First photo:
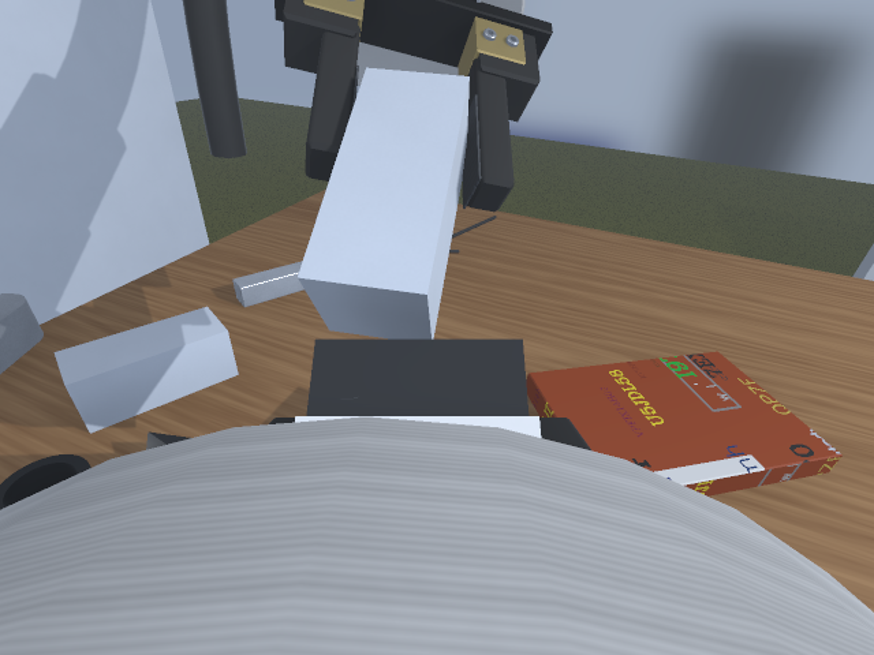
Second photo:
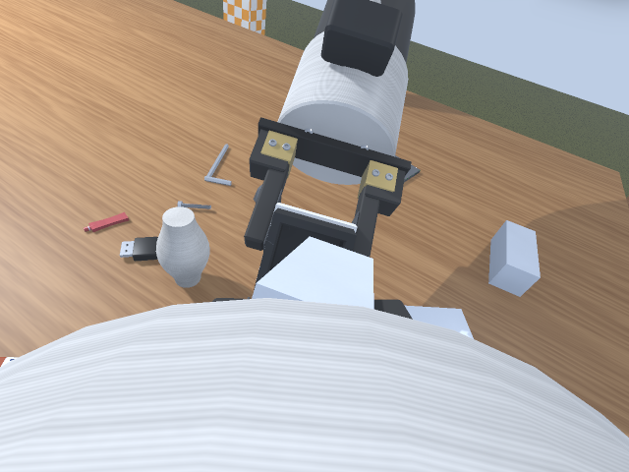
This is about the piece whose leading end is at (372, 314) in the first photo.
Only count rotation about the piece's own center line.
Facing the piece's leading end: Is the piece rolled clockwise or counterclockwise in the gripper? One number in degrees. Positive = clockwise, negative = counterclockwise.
-18
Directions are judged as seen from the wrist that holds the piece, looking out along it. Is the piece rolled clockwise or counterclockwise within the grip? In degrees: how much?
Clockwise, 18°
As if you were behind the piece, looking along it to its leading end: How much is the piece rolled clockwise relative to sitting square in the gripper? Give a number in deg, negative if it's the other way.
18
